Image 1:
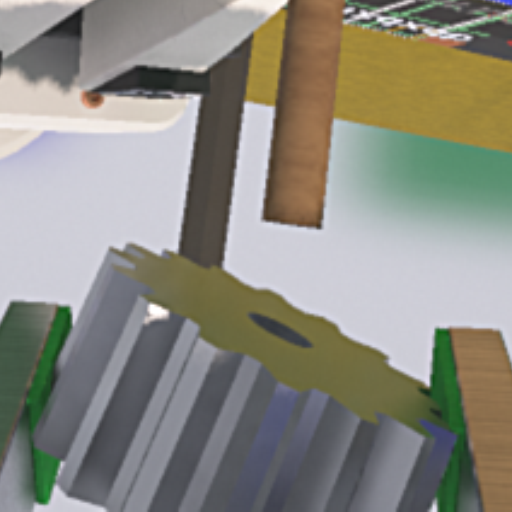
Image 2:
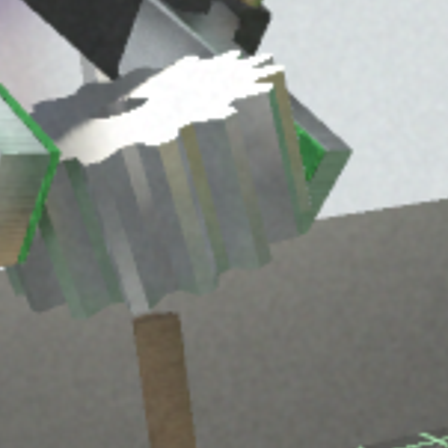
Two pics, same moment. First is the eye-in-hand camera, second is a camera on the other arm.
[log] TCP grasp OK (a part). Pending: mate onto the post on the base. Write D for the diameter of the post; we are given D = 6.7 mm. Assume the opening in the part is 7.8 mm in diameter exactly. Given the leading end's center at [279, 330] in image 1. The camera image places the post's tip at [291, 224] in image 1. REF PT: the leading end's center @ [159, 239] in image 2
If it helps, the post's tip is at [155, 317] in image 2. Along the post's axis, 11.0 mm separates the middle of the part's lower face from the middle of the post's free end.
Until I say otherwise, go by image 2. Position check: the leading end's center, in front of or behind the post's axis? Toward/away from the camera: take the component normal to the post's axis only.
in front

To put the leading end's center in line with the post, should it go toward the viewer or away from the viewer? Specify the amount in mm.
away, 2 mm

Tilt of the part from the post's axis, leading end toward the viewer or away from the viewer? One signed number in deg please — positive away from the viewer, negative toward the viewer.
+16

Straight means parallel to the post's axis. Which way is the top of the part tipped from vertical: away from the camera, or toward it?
toward

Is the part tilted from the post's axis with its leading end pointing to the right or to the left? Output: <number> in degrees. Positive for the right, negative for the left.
+9

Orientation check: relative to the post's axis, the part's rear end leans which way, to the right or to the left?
left
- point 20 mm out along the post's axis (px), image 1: [269, 425]
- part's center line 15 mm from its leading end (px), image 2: [127, 133]
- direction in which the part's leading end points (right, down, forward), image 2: [0.26, 0.84, 0.48]
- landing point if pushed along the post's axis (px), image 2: [169, 318]
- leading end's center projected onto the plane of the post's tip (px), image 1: [291, 225]
